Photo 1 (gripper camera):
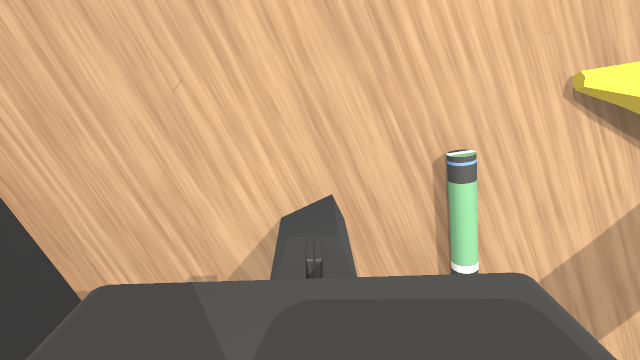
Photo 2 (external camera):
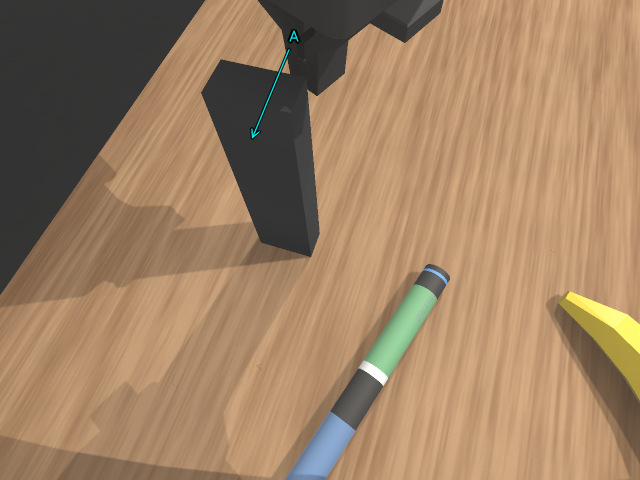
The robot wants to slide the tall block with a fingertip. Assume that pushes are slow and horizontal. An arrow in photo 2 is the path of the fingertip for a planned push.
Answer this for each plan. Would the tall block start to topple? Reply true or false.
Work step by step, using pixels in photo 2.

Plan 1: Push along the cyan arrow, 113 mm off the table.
Center of mass: [277, 183]
Path: [289, 49] to [252, 137]
The push is 113 mm up, and the edge of the base is 9 mm past the center of mass.
Tipping takes table friction over about 0.1, and most tables have more.
Answer: true
